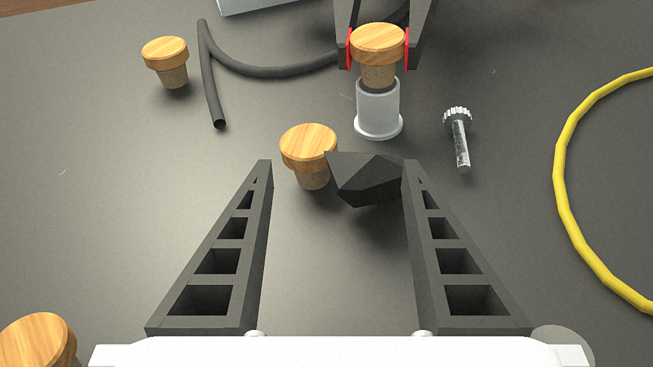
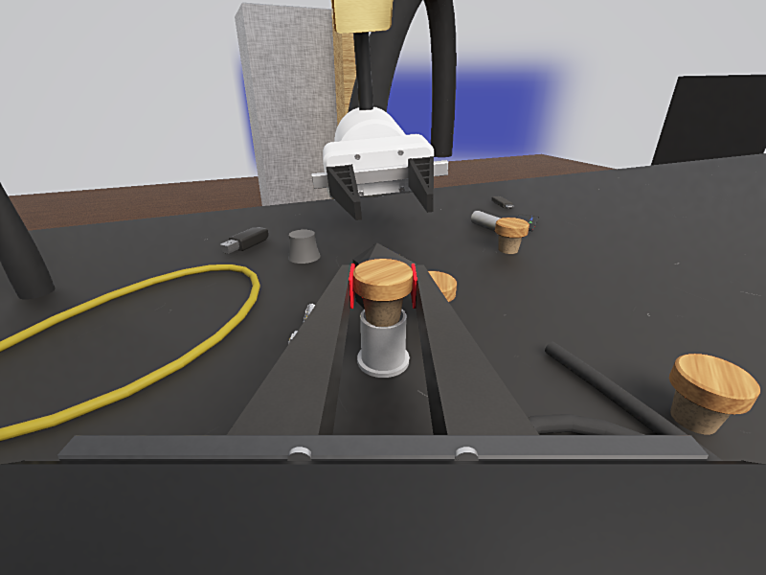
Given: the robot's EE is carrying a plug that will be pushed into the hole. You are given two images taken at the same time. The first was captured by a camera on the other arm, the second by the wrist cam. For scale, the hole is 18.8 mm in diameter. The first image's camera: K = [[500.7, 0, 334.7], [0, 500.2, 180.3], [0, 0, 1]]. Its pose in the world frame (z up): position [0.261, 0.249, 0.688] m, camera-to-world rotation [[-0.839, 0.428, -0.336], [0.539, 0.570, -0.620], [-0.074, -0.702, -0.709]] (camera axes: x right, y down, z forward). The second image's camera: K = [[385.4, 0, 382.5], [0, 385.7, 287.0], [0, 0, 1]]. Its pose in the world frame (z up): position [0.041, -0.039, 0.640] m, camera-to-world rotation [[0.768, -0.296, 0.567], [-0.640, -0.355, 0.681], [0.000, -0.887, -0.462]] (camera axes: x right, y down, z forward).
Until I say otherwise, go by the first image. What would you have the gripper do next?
Move the plug 2.6 mm toward the viewer. Then guide it straight in.
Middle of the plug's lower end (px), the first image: [378, 79]
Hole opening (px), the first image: [377, 82]
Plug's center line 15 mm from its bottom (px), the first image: [377, 52]
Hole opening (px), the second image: [383, 314]
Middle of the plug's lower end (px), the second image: [383, 317]
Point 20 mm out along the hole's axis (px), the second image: [383, 276]
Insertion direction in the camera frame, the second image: [0.00, 0.89, 0.46]
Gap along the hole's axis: 0.1 mm
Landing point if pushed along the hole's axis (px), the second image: [383, 317]
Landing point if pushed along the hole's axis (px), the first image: [378, 79]
